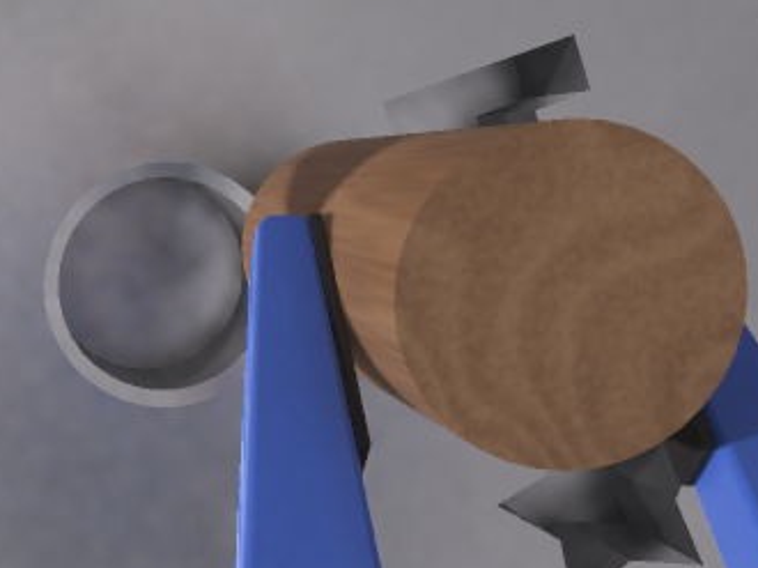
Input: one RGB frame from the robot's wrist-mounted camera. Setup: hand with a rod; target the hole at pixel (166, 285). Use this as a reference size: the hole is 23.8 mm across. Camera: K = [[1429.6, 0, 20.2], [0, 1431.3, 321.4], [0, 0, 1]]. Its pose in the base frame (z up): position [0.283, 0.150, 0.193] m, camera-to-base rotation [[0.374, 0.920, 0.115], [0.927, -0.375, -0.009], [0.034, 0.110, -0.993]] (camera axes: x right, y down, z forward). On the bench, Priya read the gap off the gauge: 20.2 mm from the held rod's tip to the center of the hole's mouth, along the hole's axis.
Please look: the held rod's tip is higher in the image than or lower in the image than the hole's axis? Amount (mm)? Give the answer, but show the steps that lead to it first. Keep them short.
Leading end at (346, 245), hole at (166, 285)
Gap along the axis ≈ 20.2 mm
Pushed straight in, it lands at (298, 235)
Its miss has a component of 50.3 px up in the image
Scale that way ≈ 9.1 px/mm
Offset = 50.3 / 9.1 = 5.5 mm
So: higher, 5.5 mm
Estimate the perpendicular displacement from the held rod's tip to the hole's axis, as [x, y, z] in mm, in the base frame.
[-0.3, -15.5, 0.0]
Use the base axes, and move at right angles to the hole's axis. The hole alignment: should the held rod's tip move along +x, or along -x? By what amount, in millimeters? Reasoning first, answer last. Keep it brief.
Move right ≈ -14.5 mm, along [0.37, 0.93, 0.00]
Move down in the image ≈ 5.5 mm, along [0.93, -0.37, 0.00]
x: -14.5 × 0.37 + 5.5 × 0.93 = -0.2 mm
So: -x, 0.2 mm
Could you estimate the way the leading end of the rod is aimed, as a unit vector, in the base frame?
[0.02, 0.03, -1.00]
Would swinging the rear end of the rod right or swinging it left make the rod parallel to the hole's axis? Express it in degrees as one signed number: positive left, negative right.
-2
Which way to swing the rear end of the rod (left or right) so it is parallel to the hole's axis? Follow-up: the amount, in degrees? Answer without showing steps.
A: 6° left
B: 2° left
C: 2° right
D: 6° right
C
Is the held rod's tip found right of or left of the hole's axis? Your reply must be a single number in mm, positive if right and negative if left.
14.5
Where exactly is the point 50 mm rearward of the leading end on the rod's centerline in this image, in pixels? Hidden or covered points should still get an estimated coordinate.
(532, 288)
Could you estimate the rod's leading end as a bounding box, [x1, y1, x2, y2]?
[241, 140, 451, 349]
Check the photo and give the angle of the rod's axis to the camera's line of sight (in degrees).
13°
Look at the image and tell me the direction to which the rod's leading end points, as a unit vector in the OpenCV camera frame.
[0.00, -0.10, 0.99]
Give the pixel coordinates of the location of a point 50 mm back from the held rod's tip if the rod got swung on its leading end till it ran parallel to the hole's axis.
(560, 292)
